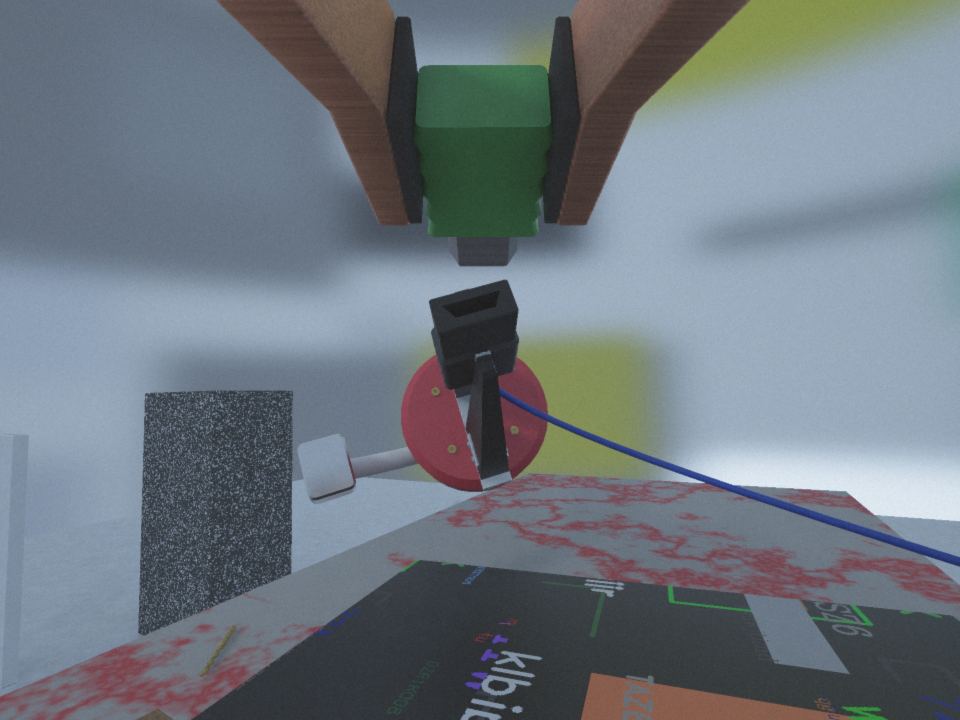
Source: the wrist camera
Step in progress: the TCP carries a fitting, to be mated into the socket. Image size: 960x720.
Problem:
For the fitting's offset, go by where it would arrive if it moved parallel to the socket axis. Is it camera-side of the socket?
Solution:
Yes.
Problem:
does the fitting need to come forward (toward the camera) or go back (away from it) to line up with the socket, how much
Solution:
back, 1 mm
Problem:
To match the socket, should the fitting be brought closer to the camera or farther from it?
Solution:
Farther
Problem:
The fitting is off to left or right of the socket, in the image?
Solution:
Right
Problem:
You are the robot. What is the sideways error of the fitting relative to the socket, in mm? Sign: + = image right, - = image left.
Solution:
+3 mm
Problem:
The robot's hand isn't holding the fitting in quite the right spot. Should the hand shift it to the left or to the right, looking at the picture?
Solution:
It should shift it to the left.
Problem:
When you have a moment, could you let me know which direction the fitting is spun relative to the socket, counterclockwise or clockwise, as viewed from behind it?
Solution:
Clockwise
